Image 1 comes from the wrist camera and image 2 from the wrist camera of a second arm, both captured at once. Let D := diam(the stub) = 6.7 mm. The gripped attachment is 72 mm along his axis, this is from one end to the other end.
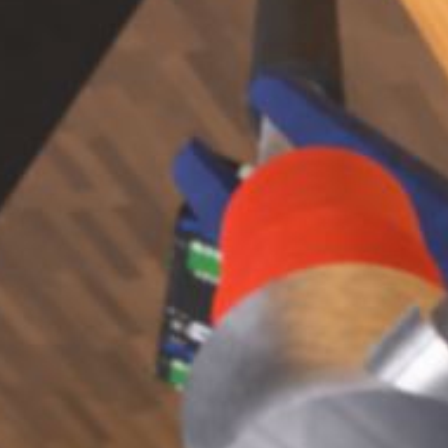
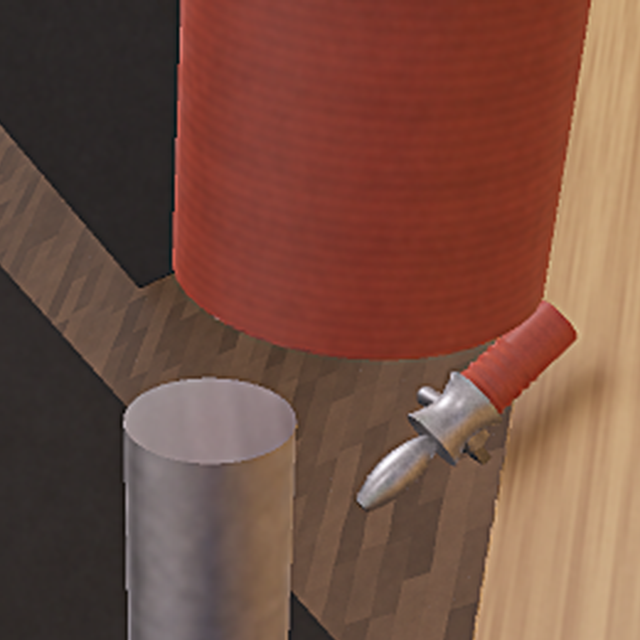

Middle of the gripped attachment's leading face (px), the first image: (319, 240)
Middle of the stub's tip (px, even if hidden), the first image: (294, 296)
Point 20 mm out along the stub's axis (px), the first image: (293, 409)
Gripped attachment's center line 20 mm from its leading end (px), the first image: (335, 348)
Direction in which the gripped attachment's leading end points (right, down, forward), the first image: [-0.07, -0.37, 0.93]
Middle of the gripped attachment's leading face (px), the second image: (357, 273)
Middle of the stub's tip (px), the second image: (209, 419)
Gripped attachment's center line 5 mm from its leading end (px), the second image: (369, 151)
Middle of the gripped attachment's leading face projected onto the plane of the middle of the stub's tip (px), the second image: (351, 380)
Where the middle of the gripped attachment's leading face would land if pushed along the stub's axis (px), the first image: (319, 218)
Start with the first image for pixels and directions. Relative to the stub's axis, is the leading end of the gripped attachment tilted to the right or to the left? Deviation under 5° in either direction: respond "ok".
ok
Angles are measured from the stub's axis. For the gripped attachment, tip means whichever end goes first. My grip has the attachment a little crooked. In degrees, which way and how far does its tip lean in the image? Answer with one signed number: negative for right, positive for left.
2.3°
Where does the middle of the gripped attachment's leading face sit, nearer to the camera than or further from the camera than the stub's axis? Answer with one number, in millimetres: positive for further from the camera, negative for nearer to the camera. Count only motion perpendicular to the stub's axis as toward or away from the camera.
-6.2
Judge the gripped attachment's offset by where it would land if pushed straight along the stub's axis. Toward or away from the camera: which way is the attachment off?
Toward the camera
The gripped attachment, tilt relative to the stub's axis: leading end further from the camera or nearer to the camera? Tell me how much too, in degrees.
Further, 0.6°
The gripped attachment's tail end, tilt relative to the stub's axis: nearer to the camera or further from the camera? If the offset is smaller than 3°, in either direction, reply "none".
none
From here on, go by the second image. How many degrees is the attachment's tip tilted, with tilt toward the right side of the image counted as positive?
-2.1°
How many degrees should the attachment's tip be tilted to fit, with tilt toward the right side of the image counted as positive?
2.1°
